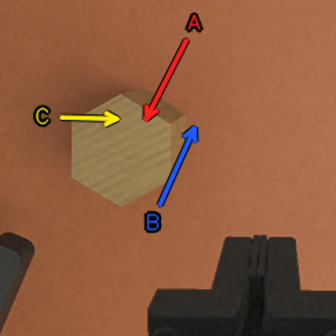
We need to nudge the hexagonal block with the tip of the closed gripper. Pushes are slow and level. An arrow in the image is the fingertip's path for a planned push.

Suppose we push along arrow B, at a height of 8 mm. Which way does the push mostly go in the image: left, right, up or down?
up

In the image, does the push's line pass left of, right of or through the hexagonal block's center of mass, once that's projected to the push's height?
Right of it

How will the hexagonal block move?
It slides, and turns counterclockwise by about 30° (seen from above).
